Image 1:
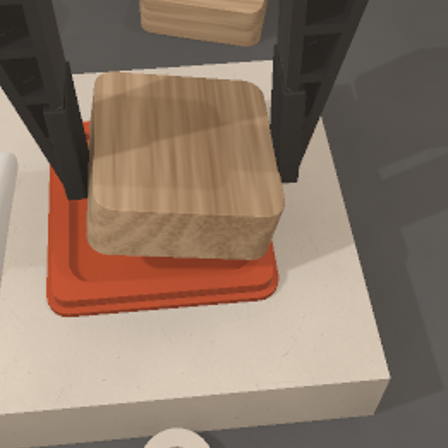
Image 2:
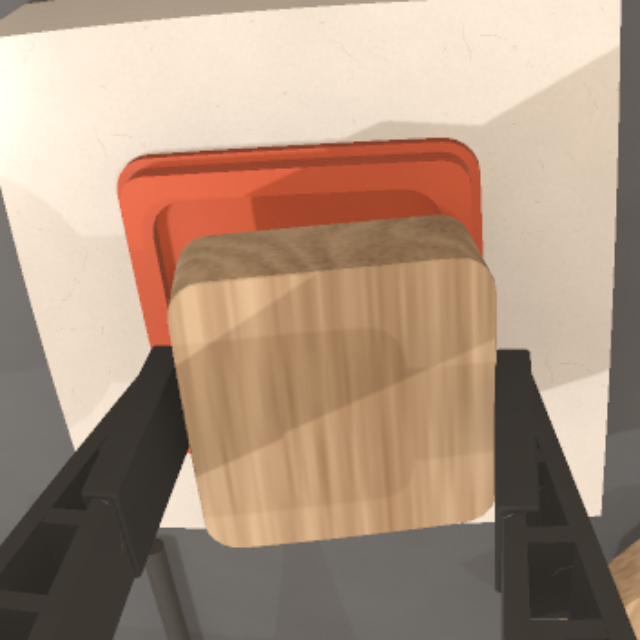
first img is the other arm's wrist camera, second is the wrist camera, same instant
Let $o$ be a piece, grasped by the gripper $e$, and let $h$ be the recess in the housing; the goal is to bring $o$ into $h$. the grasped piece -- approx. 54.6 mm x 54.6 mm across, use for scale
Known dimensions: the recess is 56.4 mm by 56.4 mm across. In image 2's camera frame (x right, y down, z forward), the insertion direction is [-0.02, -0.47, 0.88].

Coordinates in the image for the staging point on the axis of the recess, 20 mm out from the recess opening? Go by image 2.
[295, 381]
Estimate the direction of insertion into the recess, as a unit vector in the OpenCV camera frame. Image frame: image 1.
[0.01, 0.68, 0.73]
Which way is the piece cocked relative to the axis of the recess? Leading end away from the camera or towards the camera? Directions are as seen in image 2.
away
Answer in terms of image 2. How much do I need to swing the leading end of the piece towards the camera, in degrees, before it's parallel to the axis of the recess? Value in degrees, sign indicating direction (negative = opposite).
+7
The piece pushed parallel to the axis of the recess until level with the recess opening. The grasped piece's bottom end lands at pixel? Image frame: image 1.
[175, 200]
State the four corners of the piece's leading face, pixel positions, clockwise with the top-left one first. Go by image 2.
[172, 238], [470, 211], [475, 458], [212, 486]
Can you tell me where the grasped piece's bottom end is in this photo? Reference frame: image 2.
[333, 357]
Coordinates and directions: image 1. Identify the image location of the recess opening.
[156, 196]
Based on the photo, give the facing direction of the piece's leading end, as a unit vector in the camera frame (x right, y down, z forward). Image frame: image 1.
[-0.15, 0.74, 0.66]
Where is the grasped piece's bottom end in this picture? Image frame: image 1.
[174, 183]
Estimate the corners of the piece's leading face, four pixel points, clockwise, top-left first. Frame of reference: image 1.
[89, 115], [247, 125], [271, 261], [86, 254]
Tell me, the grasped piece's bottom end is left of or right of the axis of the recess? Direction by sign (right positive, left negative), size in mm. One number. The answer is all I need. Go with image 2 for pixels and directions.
+6.2
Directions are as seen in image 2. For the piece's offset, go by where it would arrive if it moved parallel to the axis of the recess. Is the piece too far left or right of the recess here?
right
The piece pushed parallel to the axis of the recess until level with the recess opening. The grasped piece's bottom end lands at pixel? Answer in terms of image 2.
[337, 330]
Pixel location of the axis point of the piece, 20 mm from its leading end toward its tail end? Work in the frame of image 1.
[184, 141]
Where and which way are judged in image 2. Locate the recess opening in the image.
[307, 323]
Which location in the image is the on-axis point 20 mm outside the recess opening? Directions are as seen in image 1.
[154, 160]
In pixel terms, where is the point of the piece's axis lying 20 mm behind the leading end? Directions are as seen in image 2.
[342, 411]
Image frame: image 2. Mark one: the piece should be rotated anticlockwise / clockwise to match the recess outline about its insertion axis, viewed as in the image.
anticlockwise
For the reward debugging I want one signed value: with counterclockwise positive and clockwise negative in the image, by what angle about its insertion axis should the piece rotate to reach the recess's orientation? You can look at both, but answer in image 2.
2°
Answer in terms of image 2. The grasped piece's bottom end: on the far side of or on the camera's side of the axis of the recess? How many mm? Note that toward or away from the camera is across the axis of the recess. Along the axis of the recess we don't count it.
far side, 0.3 mm
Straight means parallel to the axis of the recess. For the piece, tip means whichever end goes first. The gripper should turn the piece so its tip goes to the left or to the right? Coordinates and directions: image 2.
So the tip goes to the right.
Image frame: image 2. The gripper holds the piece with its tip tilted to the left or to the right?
The tip is tilted to the left.
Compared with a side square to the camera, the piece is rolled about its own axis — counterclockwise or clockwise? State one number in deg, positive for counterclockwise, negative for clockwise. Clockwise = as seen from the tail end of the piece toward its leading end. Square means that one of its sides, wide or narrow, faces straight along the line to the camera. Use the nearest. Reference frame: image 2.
-3
